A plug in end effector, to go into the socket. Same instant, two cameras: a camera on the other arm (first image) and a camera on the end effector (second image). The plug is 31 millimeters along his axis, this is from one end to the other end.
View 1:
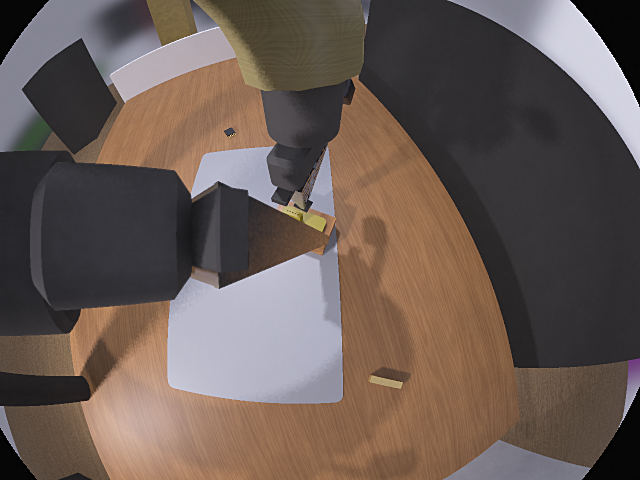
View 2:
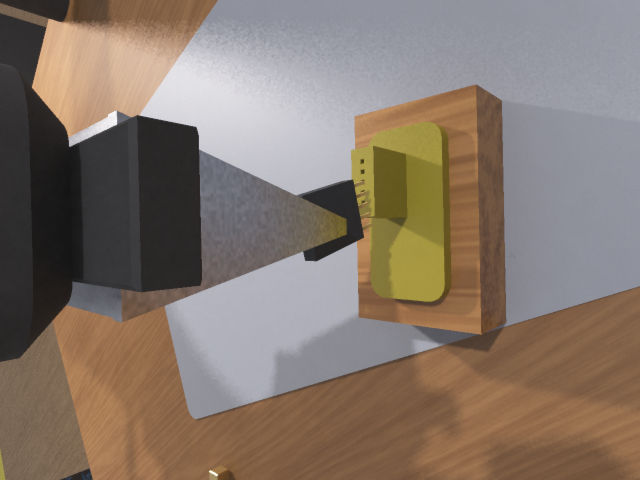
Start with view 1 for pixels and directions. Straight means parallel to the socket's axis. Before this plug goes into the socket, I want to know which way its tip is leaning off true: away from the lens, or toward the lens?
Away from the lens

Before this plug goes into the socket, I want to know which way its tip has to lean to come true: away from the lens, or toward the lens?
Toward the lens

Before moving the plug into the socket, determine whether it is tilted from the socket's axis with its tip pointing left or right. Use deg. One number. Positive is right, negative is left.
-13.6

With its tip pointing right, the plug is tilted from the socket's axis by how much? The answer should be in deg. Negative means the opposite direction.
-13.6
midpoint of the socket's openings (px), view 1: (292, 212)
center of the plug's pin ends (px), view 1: (299, 210)
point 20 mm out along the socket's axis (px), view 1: (291, 203)
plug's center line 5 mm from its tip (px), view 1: (300, 208)
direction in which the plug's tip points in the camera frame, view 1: [-0.25, 0.25, 0.93]
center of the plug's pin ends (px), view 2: (367, 203)
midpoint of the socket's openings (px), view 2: (362, 182)
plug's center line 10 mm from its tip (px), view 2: (348, 211)
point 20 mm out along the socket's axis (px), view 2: (322, 177)
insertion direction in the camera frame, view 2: [0.67, -0.02, 0.74]
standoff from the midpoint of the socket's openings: 3.2 mm
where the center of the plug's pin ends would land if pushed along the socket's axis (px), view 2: (372, 204)
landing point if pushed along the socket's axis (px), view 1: (299, 211)

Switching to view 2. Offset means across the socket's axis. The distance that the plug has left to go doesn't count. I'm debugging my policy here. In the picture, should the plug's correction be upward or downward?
Upward

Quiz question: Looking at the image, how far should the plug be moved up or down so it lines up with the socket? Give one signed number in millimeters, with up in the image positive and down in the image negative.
+6.8 mm
